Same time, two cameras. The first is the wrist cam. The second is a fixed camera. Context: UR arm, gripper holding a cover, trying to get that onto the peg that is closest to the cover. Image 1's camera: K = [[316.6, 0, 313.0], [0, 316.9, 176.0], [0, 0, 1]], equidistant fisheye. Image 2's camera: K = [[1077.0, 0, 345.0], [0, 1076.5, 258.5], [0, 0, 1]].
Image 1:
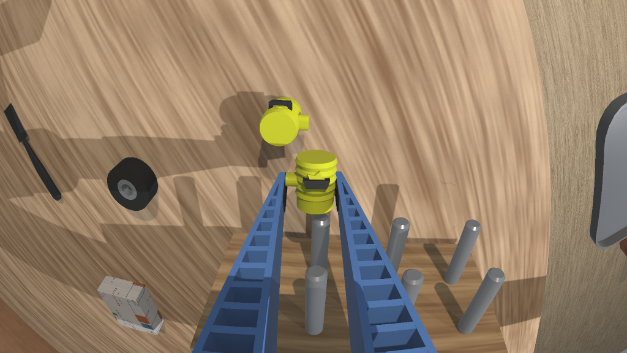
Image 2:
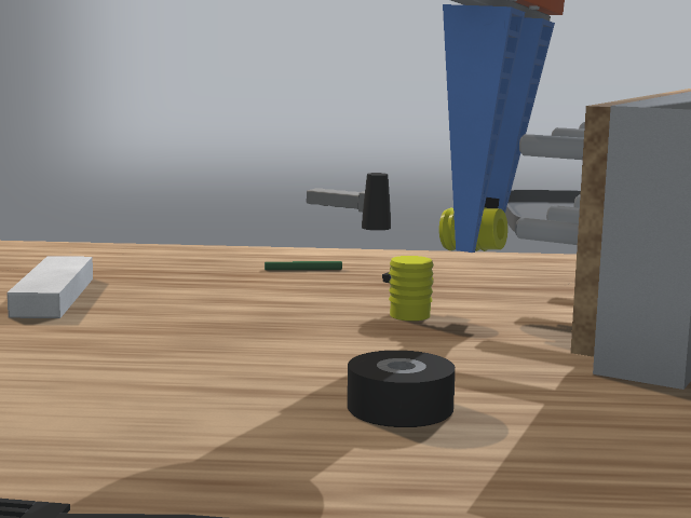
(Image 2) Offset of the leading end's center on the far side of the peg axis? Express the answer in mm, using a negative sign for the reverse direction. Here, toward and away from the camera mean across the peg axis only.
-3.5
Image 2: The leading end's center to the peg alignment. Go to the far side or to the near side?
Far side
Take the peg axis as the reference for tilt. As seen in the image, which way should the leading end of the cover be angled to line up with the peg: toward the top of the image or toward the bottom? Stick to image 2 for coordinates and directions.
bottom
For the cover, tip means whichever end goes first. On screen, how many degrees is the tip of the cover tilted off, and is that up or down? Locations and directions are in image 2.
6.2°, up
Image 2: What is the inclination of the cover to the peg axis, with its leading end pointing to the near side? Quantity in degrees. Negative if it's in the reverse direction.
0.6
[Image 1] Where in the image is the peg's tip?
(321, 217)
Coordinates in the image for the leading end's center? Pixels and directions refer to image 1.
(315, 205)
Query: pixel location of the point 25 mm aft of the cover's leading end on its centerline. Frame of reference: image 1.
(316, 163)
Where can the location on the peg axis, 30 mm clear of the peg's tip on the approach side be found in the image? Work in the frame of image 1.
(323, 171)
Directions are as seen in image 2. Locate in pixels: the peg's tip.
(517, 227)
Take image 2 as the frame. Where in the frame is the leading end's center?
(500, 229)
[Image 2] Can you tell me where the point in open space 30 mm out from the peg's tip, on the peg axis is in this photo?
(461, 221)
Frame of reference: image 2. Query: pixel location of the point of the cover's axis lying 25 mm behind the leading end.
(454, 229)
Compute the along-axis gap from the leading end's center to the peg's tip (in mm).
7.4 mm
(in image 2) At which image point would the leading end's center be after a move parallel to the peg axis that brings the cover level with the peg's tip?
(514, 230)
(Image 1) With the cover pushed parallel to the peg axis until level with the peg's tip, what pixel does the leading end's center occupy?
(314, 215)
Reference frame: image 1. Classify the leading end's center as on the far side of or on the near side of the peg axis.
Far side
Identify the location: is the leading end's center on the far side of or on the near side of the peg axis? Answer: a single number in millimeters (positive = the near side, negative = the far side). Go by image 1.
-1.1
